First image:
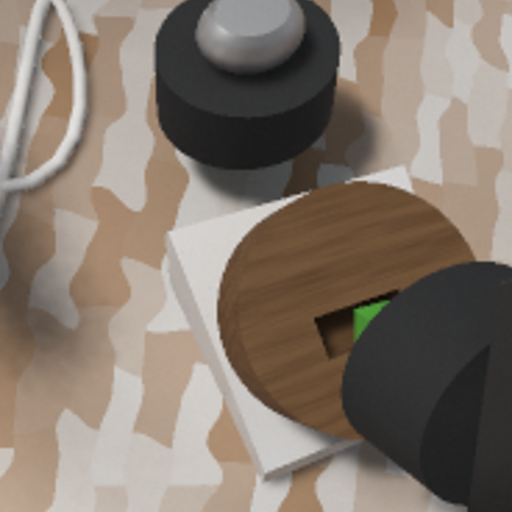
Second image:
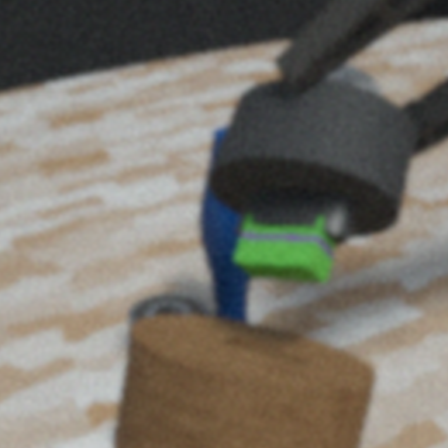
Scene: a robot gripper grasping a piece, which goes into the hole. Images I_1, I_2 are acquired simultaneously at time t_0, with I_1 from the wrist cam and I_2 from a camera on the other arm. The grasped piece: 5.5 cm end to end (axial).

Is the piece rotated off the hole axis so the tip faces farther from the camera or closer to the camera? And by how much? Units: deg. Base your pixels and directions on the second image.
closer, 30°
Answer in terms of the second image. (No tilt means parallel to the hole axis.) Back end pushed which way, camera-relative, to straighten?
Toward the camera.
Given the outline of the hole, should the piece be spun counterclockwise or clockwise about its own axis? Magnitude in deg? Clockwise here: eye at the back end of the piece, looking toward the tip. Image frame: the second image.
counterclockwise, 8°
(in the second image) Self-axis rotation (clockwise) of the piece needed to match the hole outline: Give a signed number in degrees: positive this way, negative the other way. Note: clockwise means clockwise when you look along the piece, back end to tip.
-8
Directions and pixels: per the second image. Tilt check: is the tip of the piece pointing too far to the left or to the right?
left
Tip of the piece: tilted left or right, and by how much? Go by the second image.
Left by 4°
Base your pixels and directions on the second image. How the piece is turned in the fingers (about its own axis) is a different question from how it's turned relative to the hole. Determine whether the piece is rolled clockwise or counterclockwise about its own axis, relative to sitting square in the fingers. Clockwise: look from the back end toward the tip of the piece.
clockwise
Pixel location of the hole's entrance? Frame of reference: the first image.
x=364, y=323
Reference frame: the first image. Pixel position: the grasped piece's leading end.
x=394, y=317
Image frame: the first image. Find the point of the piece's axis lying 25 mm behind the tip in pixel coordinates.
x=469, y=370
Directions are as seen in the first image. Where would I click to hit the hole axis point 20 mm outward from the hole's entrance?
x=394, y=322
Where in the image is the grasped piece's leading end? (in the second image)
x=279, y=272
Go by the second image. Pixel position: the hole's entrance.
x=267, y=351
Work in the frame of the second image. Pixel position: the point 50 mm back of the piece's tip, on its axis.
x=332, y=93
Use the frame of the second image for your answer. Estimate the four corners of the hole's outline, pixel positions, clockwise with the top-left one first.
x=219, y=341, x=238, y=337, x=316, y=361, x=298, y=366
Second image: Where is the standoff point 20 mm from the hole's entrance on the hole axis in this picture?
x=285, y=268
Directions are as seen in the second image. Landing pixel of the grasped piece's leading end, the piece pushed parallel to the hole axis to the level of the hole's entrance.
x=263, y=350
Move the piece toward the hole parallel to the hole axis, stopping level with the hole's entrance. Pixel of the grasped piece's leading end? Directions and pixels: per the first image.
x=366, y=319
